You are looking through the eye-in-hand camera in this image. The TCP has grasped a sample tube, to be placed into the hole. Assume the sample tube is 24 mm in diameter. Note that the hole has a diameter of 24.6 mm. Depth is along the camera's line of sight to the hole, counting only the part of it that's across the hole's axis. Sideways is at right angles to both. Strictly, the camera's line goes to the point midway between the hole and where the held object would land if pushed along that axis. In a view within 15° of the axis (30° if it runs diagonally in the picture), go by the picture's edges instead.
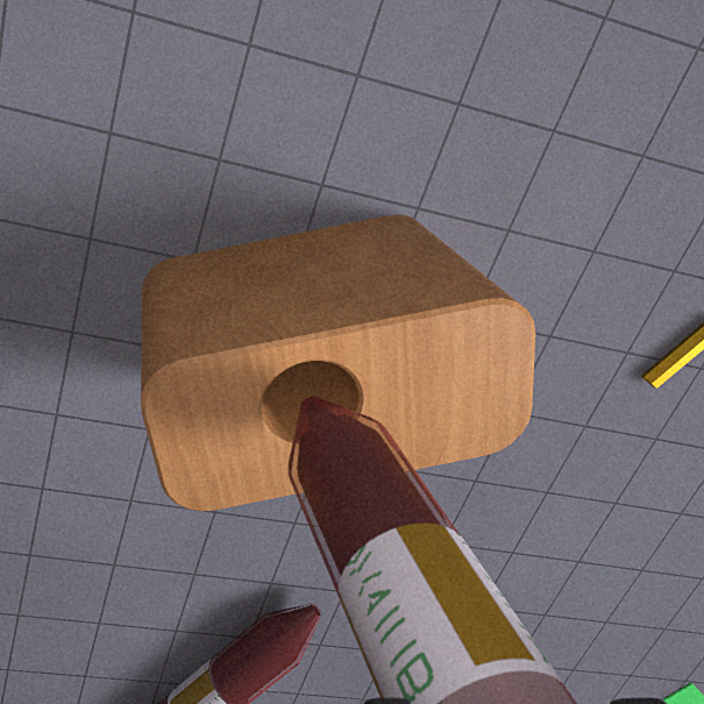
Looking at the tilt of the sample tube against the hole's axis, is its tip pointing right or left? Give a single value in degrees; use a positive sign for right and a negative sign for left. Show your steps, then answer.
Tip at (311, 406)
50 mm back along its center line: (394, 556)
If it were straight, that would be at (374, 559)
The difference has a component of 19.2 px right
At about 5.59 px/mm, that's 19.2 / 5.59 = 3.4 mm
Its rear end leans asin(3.4 / 50) = 4° that way, so its tip points left
=> -4

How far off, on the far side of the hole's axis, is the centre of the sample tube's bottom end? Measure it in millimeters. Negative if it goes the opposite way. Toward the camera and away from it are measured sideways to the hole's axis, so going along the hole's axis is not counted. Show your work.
Tip at (311, 406), hole at (311, 405)
Gap along the axis ≈ 0.4 mm
Pushed straight in, it lands at (311, 405)
Its miss has a component of 0.0 px away from the camera
Scale that way ≈ 3.33 px/mm
Offset = 0.0 / 3.33 = 0.0 mm
=> 0.0

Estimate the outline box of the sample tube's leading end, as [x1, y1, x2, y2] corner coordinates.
[300, 396, 323, 416]

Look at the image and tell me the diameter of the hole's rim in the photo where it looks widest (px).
99 px

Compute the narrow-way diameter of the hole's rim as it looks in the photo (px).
81 px
